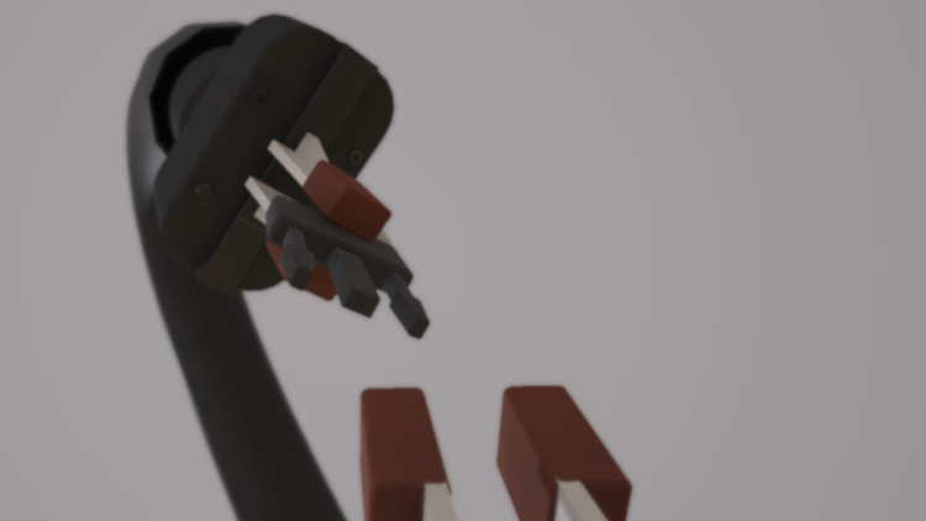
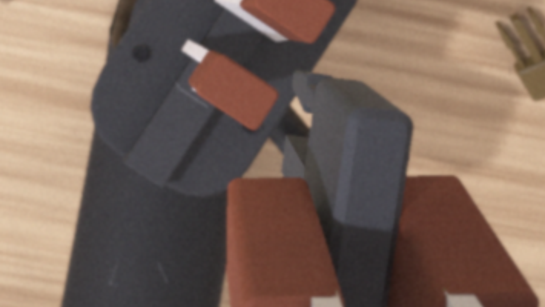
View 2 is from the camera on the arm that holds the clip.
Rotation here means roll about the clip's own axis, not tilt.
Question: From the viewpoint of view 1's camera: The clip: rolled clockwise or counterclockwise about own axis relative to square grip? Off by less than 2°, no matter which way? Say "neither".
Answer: Counterclockwise
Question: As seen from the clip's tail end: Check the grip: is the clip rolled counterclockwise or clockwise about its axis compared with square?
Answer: Clockwise
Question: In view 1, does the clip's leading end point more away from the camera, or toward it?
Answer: Toward
